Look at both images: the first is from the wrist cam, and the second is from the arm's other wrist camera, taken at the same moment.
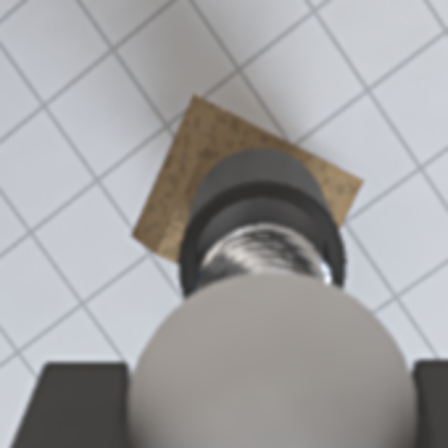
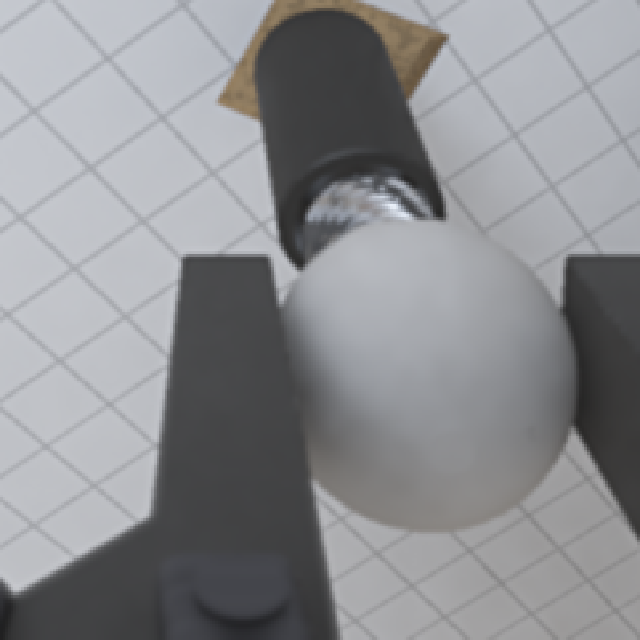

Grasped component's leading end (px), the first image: (263, 284)
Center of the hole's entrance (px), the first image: (262, 268)
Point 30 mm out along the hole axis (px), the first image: (265, 332)
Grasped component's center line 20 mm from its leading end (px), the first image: (268, 368)
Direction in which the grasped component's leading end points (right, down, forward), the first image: [-0.01, -0.52, 0.86]
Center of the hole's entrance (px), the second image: (362, 223)
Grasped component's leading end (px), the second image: (366, 233)
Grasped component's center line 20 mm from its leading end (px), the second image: (399, 318)
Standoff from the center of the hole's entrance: 3 mm
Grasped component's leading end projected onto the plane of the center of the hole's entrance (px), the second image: (361, 215)
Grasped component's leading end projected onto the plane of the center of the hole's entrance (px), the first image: (263, 277)

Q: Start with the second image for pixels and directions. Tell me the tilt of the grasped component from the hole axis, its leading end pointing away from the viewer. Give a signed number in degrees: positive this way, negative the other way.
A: 11

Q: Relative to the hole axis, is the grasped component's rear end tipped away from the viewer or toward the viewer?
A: Toward

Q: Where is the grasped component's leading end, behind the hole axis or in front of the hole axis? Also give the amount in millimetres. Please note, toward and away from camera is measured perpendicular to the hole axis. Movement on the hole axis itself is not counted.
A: In front, 1 mm

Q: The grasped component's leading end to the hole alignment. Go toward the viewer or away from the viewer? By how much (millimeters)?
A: Away, 1 mm

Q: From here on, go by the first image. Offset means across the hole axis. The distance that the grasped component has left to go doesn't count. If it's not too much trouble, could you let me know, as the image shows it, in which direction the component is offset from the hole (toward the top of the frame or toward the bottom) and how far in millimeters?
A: Toward the bottom of the frame, 1 mm

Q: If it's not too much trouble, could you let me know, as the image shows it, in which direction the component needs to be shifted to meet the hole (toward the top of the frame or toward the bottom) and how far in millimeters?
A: Toward the top of the frame, 1 mm

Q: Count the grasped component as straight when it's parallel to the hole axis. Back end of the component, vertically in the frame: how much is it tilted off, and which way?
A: 12°, down
